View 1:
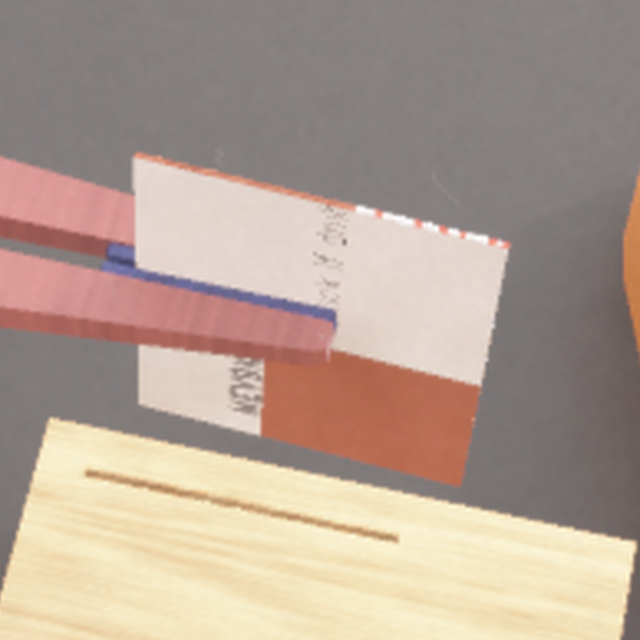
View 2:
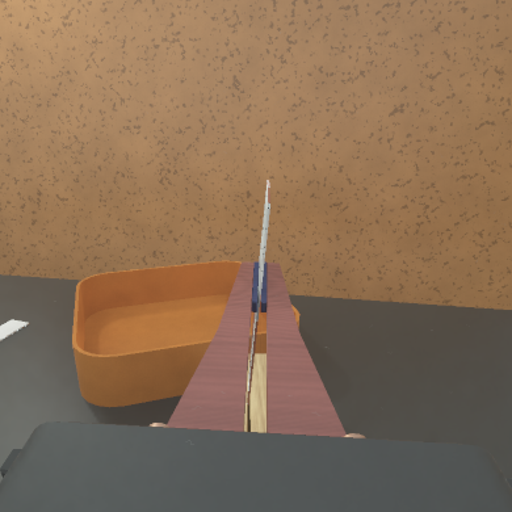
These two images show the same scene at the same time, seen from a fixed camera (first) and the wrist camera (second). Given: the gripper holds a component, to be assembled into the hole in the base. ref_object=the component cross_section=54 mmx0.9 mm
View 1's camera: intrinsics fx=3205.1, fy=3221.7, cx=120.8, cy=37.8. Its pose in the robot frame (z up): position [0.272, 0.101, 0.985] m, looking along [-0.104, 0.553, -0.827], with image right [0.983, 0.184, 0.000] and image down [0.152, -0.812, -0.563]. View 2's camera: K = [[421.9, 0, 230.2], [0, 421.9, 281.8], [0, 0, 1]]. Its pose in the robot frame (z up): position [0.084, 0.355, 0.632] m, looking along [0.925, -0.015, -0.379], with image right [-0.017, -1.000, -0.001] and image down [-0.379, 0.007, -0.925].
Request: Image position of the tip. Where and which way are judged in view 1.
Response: [299, 443]

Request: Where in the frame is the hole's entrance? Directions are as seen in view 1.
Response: [239, 504]

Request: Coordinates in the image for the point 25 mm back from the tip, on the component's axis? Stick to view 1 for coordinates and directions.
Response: [304, 379]

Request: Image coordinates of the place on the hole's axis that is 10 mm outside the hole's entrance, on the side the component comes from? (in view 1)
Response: [241, 478]

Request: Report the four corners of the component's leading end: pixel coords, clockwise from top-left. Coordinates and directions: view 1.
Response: [148, 402], [453, 480], [451, 485], [147, 407]

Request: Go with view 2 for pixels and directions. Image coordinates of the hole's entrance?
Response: [249, 427]

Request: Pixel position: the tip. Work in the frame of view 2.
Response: [250, 369]

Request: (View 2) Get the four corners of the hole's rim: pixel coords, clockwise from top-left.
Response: [247, 393], [249, 393], [251, 470], [247, 469]

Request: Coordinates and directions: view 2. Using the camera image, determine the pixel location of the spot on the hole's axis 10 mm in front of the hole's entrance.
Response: [249, 410]

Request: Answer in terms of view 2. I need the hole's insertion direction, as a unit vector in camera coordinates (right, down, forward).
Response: [0.00, 0.93, 0.38]

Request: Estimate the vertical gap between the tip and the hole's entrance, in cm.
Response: 2.71

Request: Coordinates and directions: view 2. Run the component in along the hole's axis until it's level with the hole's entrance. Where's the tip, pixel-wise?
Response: [249, 414]

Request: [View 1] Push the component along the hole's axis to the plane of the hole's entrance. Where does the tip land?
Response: [291, 516]

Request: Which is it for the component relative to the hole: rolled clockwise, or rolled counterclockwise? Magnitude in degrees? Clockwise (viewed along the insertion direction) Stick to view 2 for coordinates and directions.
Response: 2.6 deg clockwise

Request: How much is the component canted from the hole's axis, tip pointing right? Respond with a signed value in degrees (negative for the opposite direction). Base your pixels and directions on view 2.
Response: -4.1

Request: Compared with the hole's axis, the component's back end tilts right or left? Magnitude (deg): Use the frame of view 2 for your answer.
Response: 4.1 deg right

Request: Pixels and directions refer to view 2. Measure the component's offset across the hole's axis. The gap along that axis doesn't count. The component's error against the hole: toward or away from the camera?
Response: Away
